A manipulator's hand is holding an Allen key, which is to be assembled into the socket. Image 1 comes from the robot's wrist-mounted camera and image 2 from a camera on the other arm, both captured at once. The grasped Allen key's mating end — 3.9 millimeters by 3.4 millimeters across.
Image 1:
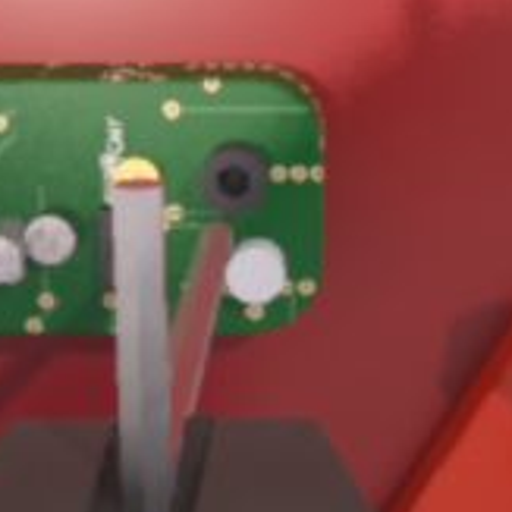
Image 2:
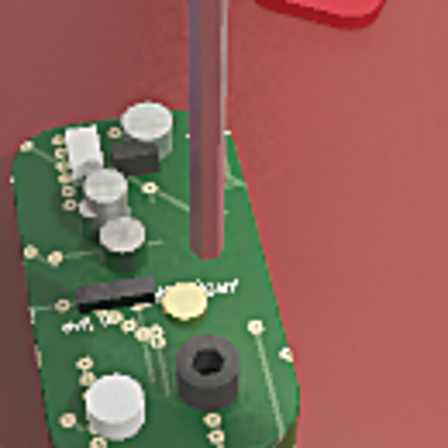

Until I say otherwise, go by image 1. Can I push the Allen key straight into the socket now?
Yes. It's lined up and straight, so push it straight in.
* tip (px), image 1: [217, 236]
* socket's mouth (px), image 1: [232, 182]
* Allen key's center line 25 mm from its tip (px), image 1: [197, 308]
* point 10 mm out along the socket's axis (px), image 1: [226, 203]
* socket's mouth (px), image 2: [208, 361]
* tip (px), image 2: [206, 248]
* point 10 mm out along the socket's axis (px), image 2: [207, 316]
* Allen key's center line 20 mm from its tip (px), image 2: [207, 129]
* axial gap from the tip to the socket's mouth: 23.4 mm
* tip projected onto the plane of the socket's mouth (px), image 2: [207, 361]
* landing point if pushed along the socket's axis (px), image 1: [232, 183]
